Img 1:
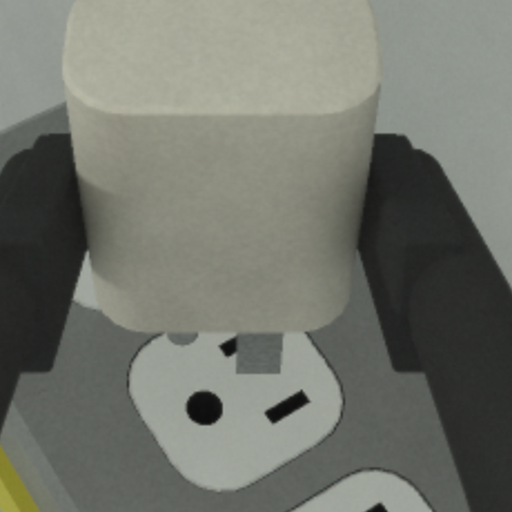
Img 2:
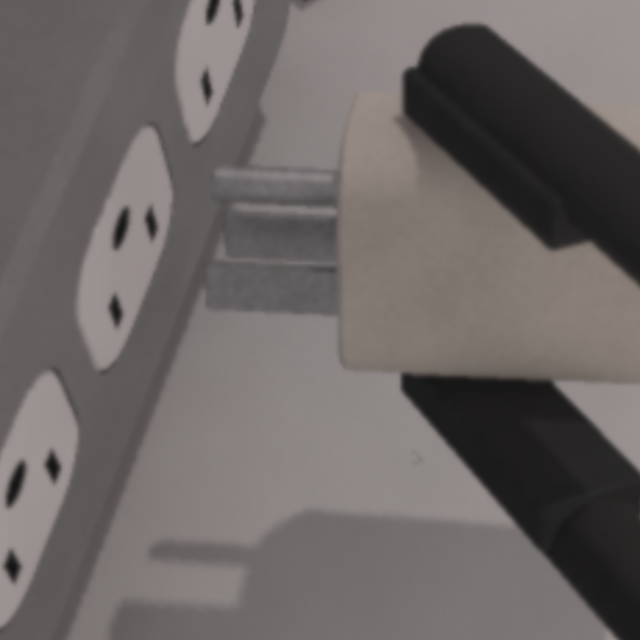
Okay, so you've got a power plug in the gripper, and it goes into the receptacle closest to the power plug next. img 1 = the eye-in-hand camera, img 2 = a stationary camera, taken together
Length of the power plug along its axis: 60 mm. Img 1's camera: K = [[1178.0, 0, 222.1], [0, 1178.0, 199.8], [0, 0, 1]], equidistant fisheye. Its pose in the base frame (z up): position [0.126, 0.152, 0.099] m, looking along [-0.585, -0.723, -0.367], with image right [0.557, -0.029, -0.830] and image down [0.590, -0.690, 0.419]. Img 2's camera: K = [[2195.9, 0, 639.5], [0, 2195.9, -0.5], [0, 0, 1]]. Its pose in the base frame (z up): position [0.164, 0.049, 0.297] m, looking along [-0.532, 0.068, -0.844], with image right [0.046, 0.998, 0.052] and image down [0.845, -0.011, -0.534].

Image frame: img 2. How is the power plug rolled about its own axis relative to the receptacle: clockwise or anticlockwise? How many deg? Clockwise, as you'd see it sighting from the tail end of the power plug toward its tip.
33.7° clockwise
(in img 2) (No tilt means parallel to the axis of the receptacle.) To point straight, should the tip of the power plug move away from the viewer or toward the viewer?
away
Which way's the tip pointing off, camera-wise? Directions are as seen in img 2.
Toward the camera.
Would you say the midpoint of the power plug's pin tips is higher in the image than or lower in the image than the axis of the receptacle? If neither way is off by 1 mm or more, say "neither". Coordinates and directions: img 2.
higher
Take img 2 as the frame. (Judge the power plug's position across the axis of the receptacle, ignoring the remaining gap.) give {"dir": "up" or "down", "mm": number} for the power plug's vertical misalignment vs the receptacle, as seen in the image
{"dir": "up", "mm": 6}
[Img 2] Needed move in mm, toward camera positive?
2 mm
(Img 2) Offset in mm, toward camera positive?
-2 mm
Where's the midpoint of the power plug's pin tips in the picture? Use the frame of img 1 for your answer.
[222, 333]
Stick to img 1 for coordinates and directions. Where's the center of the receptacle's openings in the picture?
[236, 389]
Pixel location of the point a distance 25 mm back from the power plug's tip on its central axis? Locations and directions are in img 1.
[222, 230]
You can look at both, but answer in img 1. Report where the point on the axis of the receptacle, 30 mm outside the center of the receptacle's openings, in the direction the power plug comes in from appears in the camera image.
[268, 307]
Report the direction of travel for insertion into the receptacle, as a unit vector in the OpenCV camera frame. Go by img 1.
[-0.13, 0.50, 0.86]
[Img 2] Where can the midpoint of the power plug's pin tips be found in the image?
[214, 223]
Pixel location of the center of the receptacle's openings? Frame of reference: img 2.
[128, 249]
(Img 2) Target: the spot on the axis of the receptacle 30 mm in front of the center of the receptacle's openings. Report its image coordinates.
[357, 305]
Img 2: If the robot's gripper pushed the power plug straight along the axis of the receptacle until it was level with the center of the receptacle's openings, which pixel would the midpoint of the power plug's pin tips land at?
[145, 206]
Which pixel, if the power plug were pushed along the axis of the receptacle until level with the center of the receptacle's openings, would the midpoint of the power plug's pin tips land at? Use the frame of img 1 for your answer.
[215, 357]
